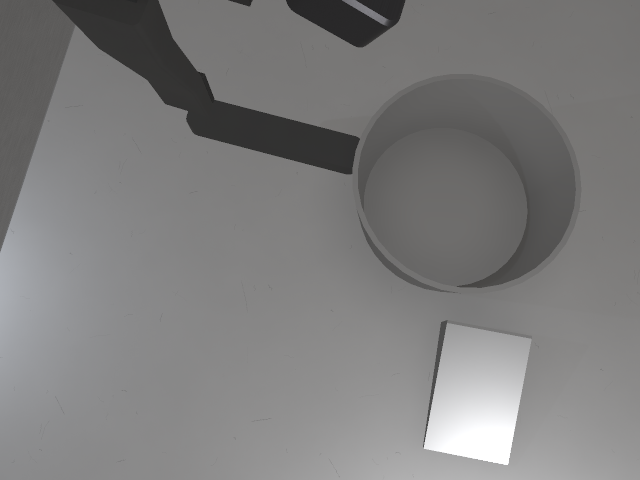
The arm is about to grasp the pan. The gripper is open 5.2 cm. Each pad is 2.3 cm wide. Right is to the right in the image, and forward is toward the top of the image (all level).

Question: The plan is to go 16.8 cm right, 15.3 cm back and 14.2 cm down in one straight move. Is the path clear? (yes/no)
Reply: no
